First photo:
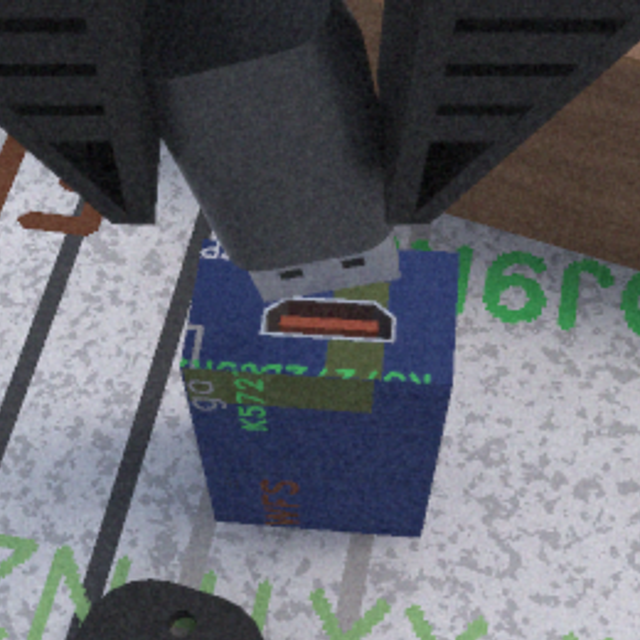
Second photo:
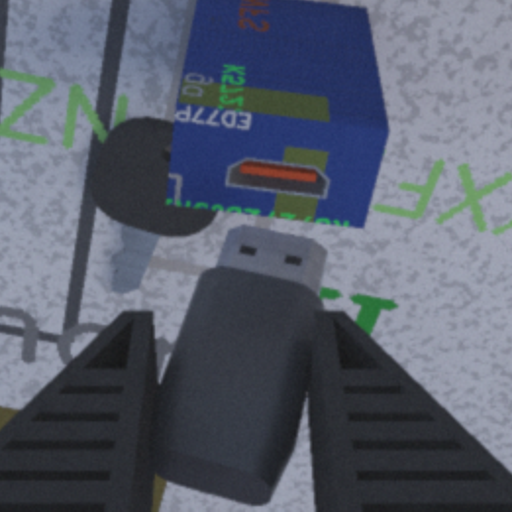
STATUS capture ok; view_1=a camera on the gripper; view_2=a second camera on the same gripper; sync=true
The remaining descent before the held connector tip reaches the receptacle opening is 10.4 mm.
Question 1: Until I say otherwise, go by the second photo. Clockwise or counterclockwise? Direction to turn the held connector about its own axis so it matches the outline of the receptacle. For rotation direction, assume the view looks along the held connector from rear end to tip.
clockwise

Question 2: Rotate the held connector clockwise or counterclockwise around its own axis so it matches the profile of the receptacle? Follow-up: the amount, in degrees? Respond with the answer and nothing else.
7° clockwise

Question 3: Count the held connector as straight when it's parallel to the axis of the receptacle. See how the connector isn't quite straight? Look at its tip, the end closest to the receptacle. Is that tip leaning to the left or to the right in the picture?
Right

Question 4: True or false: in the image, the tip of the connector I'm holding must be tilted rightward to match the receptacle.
False

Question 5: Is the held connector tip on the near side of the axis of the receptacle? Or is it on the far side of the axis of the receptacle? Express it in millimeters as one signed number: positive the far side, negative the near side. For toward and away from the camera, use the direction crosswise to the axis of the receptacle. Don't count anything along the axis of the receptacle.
2.7

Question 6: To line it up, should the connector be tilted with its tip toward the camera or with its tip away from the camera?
Tilt it 9° with its tip away from the camera.
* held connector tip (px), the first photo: [330, 272]
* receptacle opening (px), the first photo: [328, 318]
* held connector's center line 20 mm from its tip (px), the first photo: [279, 139]
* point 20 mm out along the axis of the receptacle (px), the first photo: [329, 178]
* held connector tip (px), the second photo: [277, 240]
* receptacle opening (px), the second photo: [278, 177]
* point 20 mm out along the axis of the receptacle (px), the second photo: [277, 278]
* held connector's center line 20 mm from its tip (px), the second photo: [239, 372]
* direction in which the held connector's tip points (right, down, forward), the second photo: [0.27, -0.62, 0.74]
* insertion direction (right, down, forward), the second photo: [0.05, -0.51, 0.86]
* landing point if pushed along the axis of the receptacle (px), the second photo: [278, 191]
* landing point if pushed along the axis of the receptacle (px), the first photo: [330, 337]

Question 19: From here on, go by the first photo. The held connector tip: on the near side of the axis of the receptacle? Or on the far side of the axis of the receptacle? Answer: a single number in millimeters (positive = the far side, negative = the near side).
-2.7

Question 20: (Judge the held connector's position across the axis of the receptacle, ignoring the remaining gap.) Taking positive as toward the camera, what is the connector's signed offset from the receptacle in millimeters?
+2.7 mm
